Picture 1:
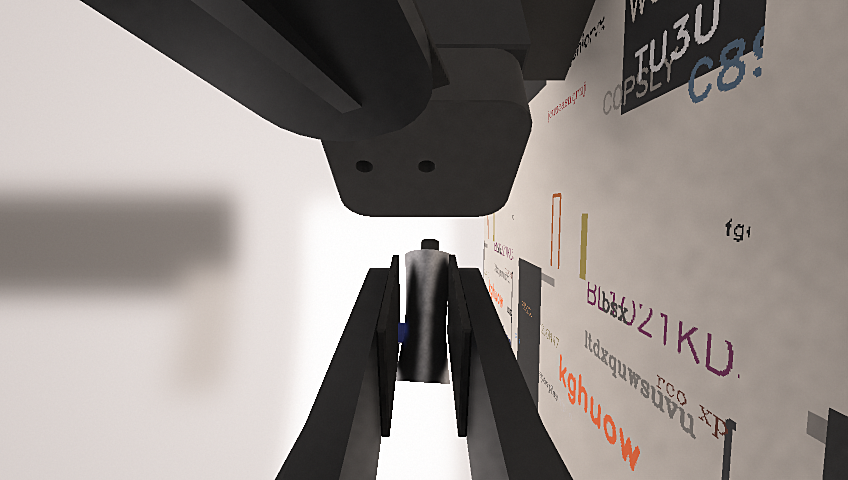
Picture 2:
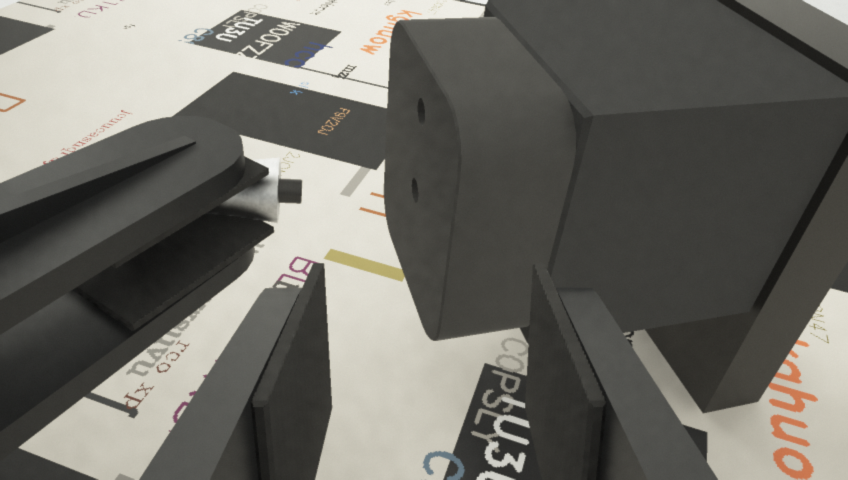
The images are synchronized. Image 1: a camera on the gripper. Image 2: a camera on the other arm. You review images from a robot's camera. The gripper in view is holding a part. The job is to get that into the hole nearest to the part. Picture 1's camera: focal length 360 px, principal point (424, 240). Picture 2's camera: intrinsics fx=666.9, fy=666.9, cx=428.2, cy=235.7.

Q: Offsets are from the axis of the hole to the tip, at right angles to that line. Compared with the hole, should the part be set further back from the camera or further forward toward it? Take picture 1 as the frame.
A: Further forward
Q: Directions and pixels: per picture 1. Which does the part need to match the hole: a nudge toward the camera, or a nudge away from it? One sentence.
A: It needs a nudge toward the camera.
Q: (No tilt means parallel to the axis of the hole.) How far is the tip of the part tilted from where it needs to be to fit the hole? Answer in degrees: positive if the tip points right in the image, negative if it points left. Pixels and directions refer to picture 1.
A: +4°
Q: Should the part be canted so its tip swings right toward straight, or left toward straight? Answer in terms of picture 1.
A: Left
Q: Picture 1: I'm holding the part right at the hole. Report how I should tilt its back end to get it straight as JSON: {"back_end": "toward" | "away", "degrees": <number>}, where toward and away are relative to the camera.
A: {"back_end": "toward", "degrees": 9}
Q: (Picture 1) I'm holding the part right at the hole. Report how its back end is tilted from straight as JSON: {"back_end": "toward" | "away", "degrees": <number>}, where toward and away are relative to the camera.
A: {"back_end": "away", "degrees": 9}
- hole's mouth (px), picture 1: (426, 166)
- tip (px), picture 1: (430, 241)
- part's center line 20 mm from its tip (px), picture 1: (426, 313)
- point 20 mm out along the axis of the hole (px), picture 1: (426, 222)
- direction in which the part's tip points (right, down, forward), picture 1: [0.06, -0.93, 0.35]
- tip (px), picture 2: (302, 191)
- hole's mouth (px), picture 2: (414, 190)
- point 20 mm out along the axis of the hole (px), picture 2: (320, 199)
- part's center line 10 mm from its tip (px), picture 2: (252, 189)
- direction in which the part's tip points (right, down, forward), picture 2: [0.98, 0.04, 0.18]
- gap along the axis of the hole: 23 mm
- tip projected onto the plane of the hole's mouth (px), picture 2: (409, 181)
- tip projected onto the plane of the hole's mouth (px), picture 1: (429, 176)
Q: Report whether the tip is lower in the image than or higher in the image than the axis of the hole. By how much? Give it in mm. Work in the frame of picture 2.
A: 2 mm higher
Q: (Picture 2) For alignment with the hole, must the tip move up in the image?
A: no
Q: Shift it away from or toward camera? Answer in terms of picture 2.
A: Toward
